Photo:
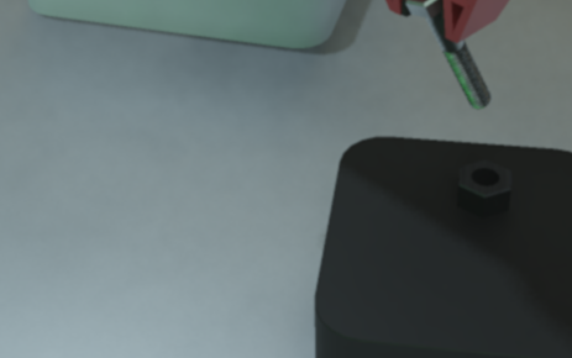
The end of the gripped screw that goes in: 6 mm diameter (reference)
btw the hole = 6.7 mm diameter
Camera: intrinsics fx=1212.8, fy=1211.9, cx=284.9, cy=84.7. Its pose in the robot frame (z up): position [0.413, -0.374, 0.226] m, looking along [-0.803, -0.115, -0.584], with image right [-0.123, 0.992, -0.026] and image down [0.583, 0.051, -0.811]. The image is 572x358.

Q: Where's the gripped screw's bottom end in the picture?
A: (480, 100)
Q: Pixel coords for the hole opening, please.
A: (485, 176)
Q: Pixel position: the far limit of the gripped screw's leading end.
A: (480, 91)
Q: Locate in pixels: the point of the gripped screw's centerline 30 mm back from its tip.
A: (442, 23)
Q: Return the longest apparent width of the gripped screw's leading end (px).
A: 23 px
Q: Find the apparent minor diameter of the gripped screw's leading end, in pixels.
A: 17 px
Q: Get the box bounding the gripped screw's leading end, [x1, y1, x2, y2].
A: [469, 91, 491, 109]
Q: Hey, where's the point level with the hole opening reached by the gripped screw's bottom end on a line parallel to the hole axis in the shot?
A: (479, 113)
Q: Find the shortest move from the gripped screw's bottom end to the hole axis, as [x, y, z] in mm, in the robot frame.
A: [25.0, 1.2, 0.0]
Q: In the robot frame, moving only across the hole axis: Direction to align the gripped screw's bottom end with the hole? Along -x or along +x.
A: +x
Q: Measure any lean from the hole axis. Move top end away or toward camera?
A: away
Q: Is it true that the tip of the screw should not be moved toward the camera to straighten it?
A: No
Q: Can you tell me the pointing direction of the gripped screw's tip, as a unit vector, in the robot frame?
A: [-0.23, 0.36, -0.90]
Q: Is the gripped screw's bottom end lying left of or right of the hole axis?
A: Left
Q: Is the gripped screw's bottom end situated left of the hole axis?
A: Yes
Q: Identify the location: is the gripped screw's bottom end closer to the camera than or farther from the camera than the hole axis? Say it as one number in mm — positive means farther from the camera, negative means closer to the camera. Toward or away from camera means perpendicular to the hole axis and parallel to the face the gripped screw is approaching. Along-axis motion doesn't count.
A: 24.9
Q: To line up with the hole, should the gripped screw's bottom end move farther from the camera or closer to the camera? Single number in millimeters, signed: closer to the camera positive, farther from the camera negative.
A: 24.9
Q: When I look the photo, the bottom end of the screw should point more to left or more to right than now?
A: left
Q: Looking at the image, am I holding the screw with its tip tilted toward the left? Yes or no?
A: No
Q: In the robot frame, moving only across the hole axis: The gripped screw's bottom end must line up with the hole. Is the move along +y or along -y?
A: +y
